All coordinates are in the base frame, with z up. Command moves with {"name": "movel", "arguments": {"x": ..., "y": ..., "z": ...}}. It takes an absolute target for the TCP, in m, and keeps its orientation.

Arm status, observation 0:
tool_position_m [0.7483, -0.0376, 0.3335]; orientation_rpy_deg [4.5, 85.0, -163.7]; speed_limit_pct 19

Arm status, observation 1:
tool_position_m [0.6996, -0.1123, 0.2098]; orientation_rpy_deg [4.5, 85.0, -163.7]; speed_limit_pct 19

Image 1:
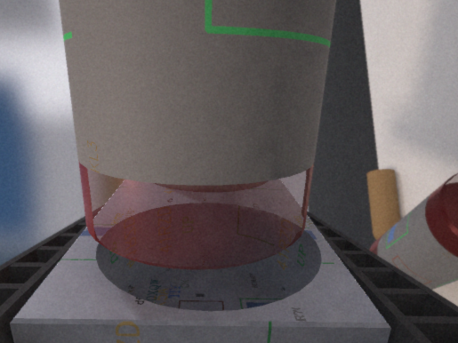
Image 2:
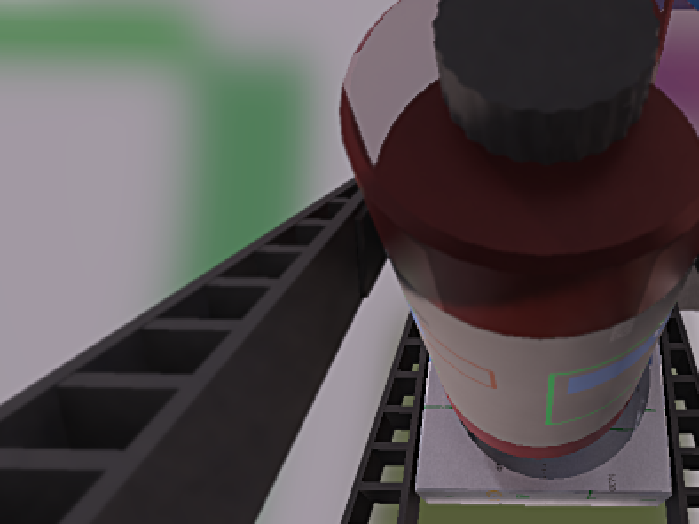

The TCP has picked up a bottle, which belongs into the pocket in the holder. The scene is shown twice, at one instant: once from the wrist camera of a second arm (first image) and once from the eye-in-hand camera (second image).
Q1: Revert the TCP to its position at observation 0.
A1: {"name": "movel", "arguments": {"x": 0.7483, "y": -0.0376, "z": 0.3335}}
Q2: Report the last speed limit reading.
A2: 19%
